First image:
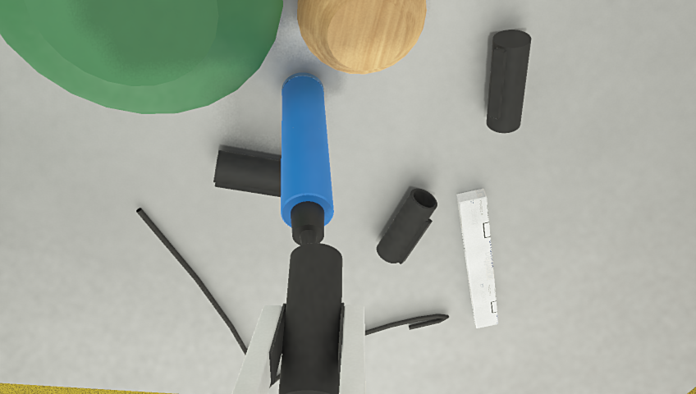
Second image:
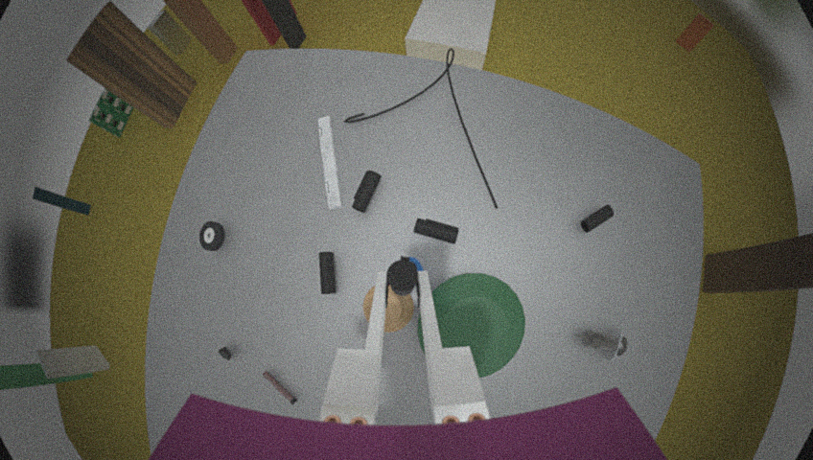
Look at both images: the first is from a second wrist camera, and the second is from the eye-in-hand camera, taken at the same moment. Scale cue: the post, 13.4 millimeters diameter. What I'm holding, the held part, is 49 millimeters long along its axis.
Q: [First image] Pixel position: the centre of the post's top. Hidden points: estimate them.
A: (308, 251)
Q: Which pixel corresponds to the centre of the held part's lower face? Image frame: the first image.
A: (316, 257)
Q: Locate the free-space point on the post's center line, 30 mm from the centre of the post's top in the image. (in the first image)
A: (311, 319)
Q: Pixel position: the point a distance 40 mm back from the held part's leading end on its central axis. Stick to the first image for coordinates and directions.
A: (310, 371)
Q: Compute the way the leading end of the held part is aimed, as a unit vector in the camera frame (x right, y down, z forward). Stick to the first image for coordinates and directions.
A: [0.01, -0.76, 0.65]
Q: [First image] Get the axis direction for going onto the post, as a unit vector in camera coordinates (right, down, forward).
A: [-0.08, -0.67, 0.73]
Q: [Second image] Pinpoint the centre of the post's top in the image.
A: (407, 268)
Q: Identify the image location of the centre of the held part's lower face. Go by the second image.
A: (402, 284)
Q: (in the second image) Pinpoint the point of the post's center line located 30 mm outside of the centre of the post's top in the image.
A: (404, 266)
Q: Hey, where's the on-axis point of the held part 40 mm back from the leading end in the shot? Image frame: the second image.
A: (402, 277)
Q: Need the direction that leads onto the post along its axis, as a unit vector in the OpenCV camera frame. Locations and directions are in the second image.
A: [0.08, 0.18, 0.98]
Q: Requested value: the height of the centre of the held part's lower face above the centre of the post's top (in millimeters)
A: 14 mm
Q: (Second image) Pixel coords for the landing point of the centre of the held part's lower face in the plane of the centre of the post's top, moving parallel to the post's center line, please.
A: (404, 283)
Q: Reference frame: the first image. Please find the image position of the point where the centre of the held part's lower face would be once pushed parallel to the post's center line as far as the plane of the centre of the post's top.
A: (314, 228)
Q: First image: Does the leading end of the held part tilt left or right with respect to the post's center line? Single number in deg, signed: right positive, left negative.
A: 5
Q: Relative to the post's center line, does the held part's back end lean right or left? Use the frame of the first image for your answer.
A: left
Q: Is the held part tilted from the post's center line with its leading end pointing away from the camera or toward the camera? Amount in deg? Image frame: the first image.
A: toward, 7°
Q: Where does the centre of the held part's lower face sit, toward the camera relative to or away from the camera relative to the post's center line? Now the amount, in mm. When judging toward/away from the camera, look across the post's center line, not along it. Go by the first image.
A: toward, 12 mm
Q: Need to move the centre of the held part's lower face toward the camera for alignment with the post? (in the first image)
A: no
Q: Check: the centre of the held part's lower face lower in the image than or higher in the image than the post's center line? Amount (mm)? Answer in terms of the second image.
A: lower, 12 mm
